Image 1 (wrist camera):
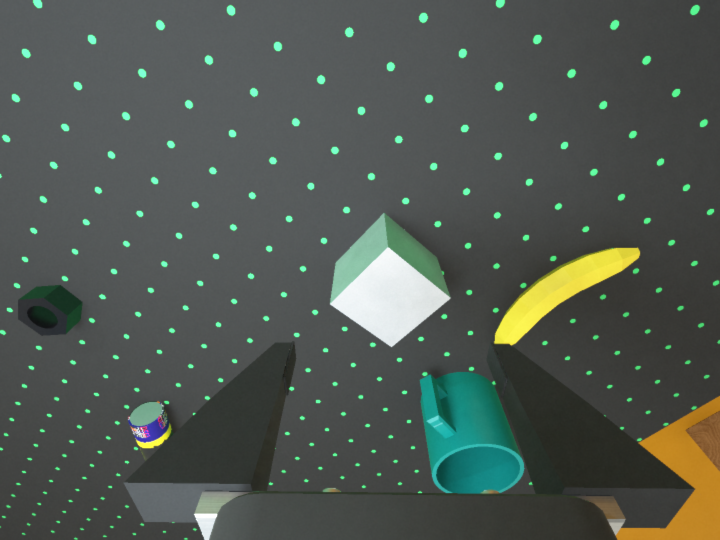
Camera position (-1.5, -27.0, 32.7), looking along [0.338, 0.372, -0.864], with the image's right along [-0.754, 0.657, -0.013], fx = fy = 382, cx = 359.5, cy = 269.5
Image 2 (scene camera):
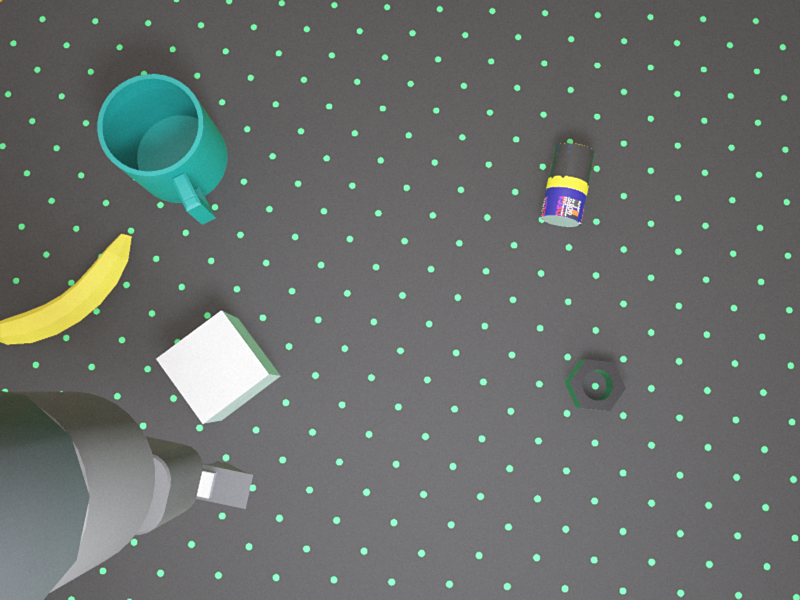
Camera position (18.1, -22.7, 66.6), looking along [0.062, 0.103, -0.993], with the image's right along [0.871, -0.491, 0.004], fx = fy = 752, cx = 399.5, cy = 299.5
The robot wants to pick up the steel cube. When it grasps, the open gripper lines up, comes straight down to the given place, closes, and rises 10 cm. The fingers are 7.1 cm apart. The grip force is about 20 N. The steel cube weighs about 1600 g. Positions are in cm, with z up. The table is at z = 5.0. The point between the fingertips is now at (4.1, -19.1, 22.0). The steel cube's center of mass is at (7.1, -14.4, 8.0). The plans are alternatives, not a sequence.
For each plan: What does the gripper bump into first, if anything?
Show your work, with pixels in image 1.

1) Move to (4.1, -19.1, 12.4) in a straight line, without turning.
Path of the gripper's tip: (391, 350) to (381, 238)
Height above the table: 17.0 cm to 7.4 cm
Nothing is in the way.
Answer: Nothing

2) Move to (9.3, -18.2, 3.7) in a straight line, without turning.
Path of the gripper's tip: (391, 350) to (336, 237)
Height above the table: 17.0 cm to -1.3 cm
After 11.6 cm, a finger hits the steel cube at (403, 259).
Answer: The steel cube

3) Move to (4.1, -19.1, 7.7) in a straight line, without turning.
Path of the gripper's tip: (391, 350) to (379, 209)
Height above the table: 17.0 cm to 2.7 cm
Nothing is in the way.
Answer: Nothing
